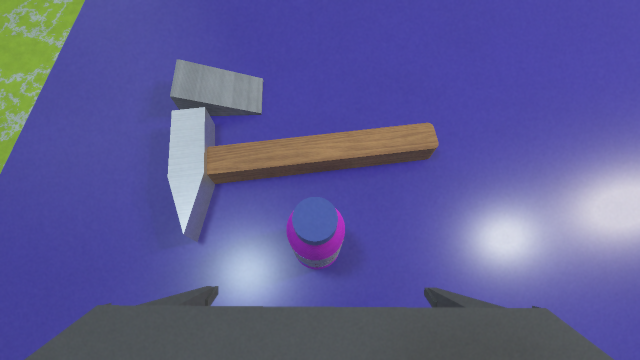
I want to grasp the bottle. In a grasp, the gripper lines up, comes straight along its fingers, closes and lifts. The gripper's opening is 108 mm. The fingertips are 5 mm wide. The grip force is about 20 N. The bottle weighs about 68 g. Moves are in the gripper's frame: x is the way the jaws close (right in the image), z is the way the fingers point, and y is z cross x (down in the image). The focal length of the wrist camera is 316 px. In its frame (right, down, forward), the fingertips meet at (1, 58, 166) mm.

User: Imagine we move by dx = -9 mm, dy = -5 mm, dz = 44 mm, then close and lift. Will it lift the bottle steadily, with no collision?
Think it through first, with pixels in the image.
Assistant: Open fingertips: (227, 250) and (389, 251)
Their height above the table: 62 mm
Way in: clear.
The fingers overlap it by 6 mm from their tips.
They meet a corner or a slope.
That's too steep for friction to hold.
Answer: No

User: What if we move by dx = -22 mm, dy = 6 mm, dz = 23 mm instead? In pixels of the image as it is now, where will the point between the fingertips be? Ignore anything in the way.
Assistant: (285, 280)

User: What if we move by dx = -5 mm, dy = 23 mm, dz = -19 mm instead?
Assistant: (309, 356)
